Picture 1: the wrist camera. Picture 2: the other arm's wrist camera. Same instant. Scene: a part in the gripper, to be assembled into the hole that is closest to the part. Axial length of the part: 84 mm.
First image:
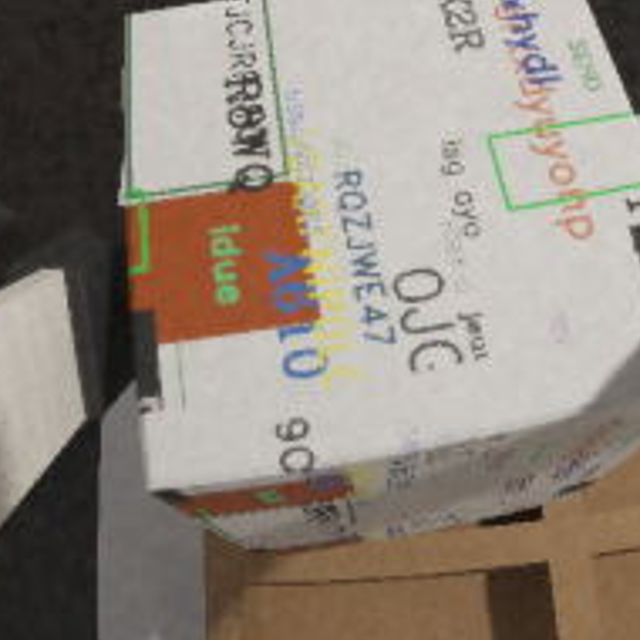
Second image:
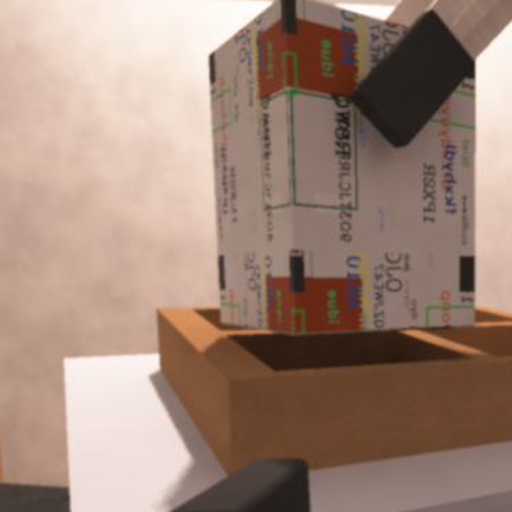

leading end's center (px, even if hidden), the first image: (389, 387)
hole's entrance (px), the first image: (377, 391)
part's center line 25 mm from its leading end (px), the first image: (389, 348)
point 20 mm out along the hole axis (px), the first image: (366, 363)
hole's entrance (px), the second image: (345, 346)
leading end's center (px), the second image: (345, 325)
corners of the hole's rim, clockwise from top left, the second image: (225, 334), (392, 328), (475, 358), (274, 371)
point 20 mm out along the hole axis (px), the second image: (345, 283)
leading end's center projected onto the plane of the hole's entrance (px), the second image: (345, 344)
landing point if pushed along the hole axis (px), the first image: (391, 395)

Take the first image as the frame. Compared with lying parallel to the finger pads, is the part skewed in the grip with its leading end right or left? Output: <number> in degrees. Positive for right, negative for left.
-4.8

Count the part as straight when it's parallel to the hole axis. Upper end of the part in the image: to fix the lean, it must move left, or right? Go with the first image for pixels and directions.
left

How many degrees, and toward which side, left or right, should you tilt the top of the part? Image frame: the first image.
4.7 degrees, left

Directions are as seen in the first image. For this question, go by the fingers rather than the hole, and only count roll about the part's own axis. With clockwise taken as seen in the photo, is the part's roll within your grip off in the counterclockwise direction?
Yes

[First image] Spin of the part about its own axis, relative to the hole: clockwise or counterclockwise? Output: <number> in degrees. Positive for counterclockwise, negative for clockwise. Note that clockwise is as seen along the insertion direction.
+7.2

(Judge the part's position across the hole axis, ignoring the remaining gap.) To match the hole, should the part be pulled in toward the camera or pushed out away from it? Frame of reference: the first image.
Pushed out

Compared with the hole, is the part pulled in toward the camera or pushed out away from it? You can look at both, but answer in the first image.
Pulled in

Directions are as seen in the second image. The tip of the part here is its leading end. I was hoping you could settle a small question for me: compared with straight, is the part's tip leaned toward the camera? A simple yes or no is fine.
Yes

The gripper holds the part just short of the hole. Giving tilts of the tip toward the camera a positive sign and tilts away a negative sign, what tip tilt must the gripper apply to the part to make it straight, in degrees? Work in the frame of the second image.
-4.5°
